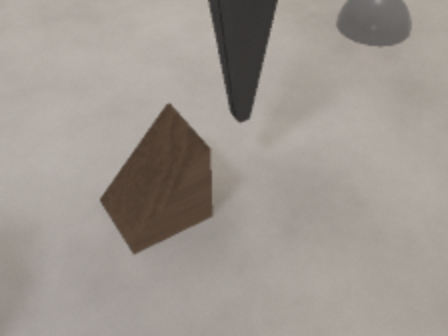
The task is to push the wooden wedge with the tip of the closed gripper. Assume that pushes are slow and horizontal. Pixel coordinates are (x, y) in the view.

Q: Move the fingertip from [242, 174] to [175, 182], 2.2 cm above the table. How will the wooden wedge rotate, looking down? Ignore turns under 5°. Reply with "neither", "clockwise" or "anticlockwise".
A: clockwise
